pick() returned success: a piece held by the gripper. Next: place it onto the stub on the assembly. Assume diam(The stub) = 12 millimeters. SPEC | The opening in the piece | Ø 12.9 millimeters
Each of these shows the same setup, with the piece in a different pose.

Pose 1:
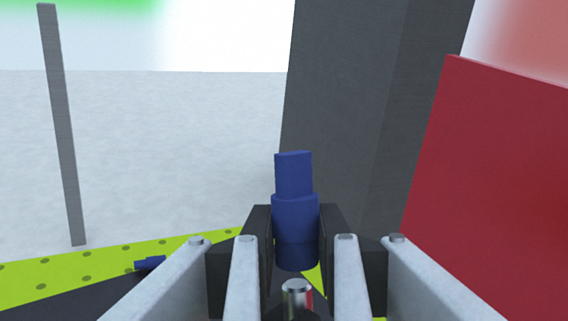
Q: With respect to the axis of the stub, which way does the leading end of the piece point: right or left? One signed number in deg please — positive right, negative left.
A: -1
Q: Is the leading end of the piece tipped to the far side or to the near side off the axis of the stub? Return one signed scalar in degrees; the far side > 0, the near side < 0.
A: 0
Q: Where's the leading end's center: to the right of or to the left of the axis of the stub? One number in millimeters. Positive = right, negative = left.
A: 0.6
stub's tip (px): (296, 283)
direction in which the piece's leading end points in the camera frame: [0.04, 0.99, 0.15]
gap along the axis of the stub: 9.6 mm

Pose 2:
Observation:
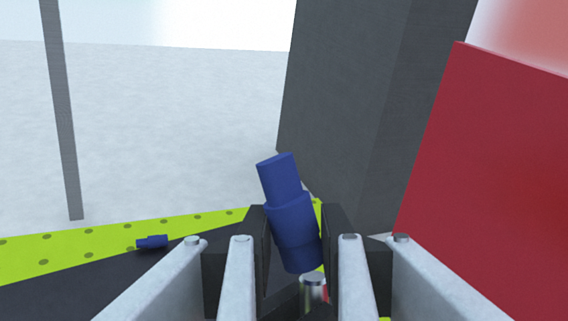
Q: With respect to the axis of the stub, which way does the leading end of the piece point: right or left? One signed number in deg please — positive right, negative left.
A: 15
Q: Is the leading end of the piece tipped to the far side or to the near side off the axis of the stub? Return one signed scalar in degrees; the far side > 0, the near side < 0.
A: 2
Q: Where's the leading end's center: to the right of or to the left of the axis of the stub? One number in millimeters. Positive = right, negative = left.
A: -3.4
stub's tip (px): (313, 275)
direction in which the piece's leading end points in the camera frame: [0.27, 0.94, 0.21]
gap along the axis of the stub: 7.4 mm

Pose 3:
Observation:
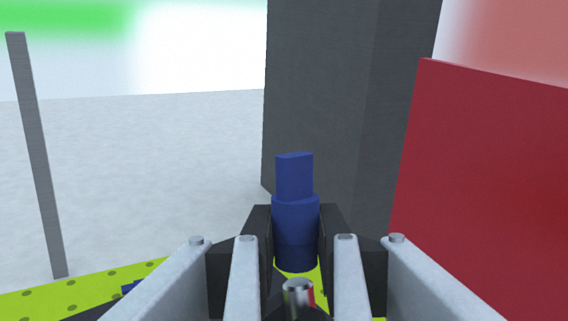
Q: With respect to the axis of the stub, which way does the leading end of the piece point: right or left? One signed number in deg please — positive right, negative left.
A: -5
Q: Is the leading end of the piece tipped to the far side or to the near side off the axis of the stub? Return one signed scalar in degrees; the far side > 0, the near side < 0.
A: 5
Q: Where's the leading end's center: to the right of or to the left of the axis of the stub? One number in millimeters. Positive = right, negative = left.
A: 0.4
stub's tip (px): (297, 281)
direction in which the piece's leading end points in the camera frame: [0.02, 0.98, 0.20]
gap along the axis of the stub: 6.7 mm

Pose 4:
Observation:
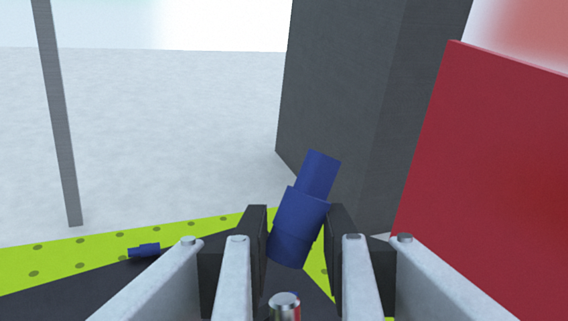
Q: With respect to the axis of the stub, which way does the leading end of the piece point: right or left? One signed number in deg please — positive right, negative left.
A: -25
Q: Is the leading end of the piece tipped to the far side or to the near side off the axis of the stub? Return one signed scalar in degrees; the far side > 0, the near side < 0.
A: -10
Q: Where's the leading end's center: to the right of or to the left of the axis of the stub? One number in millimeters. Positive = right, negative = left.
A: 0.2
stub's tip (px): (284, 298)
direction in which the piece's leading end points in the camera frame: [-0.38, 0.92, 0.02]
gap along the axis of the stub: 14.0 mm

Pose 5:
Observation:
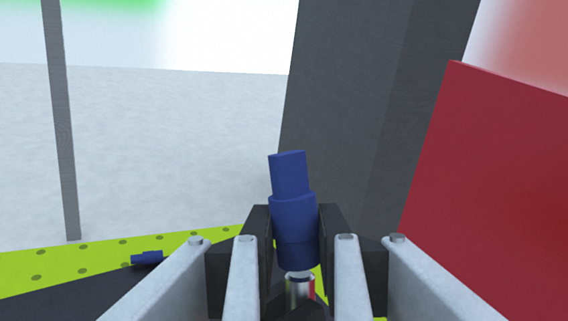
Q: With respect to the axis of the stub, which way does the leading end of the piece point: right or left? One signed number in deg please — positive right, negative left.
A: 5
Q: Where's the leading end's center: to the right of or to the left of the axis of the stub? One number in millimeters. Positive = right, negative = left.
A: -0.1
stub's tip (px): (299, 273)
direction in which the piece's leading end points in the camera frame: [0.12, 0.98, 0.14]
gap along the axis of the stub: 5.7 mm

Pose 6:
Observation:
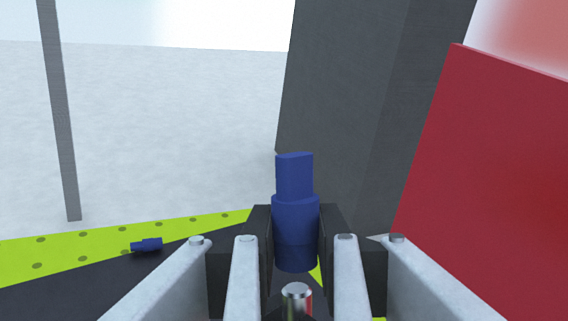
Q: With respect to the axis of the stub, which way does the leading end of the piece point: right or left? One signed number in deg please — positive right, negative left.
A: 0
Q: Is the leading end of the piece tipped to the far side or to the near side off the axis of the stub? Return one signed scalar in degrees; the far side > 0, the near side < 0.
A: 0
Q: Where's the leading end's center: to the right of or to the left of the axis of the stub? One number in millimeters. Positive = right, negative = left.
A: 0.0
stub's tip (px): (296, 287)
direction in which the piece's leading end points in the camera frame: [0.02, 0.98, 0.20]
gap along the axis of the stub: 10.4 mm

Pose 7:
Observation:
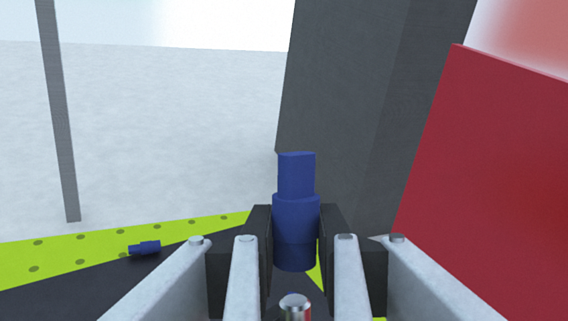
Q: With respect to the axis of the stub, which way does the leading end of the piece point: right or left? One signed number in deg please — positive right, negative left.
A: -2
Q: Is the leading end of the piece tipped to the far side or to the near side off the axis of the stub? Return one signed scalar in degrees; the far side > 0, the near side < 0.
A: -2
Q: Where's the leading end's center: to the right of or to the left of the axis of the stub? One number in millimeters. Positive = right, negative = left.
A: 0.2
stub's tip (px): (294, 300)
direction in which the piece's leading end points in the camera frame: [-0.02, 0.98, 0.17]
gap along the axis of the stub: 12.5 mm

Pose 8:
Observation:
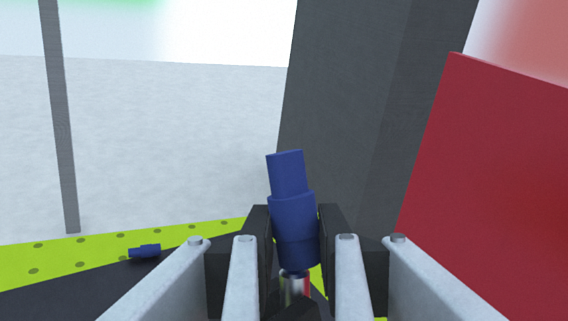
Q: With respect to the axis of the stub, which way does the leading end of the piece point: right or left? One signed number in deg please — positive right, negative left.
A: 7
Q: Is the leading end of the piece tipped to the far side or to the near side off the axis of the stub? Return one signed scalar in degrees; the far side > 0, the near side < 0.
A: -3
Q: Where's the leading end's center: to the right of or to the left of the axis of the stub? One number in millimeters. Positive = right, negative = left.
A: 2.5
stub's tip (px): (294, 269)
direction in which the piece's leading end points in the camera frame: [0.15, 0.98, 0.11]
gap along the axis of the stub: 2.9 mm
